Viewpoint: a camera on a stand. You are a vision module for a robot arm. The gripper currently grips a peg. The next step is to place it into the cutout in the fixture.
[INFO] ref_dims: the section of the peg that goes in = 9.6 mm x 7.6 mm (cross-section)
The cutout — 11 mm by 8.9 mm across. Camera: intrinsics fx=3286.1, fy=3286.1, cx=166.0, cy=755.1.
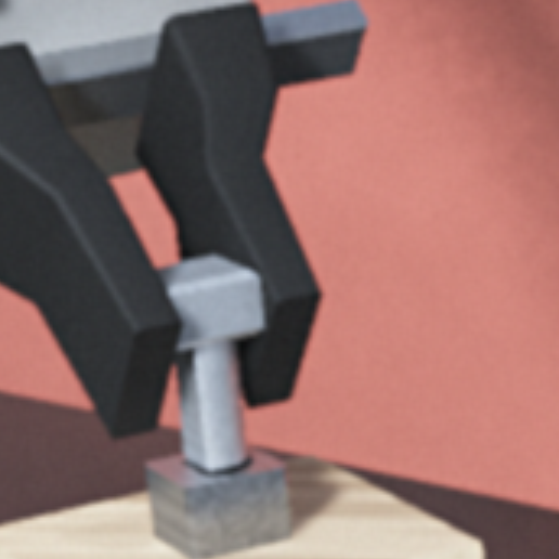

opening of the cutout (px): (214, 464)
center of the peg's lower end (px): (214, 463)
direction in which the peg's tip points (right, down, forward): [0.11, 0.92, 0.37]
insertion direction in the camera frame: [0.11, 0.92, 0.37]
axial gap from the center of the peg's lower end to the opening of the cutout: 0 mm
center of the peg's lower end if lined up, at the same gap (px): (214, 463)
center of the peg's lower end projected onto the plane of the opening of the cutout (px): (214, 464)
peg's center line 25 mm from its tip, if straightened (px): (195, 288)
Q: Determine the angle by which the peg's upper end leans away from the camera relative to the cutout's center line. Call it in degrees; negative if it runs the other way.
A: 0
